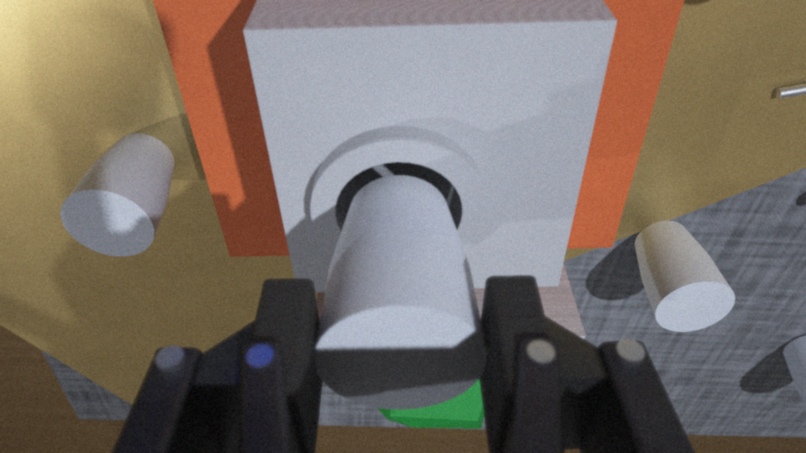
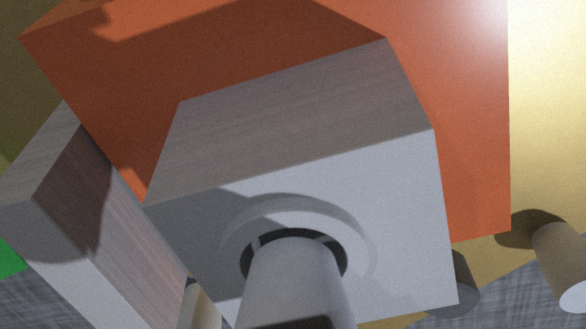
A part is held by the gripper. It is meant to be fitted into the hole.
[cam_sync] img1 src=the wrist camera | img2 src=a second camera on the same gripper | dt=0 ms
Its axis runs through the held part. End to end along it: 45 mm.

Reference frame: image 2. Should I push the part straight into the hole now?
Yes. It's lined up and straight, so slide it straight in.
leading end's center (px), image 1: (398, 214)
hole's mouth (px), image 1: (398, 214)
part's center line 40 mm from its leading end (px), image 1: (400, 341)
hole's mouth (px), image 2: (293, 265)
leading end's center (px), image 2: (293, 265)
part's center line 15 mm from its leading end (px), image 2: (294, 309)
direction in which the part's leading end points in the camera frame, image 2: [-0.02, -0.62, 0.79]
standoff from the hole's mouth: 0.2 mm
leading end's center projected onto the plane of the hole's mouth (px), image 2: (293, 265)
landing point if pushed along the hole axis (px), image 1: (398, 214)
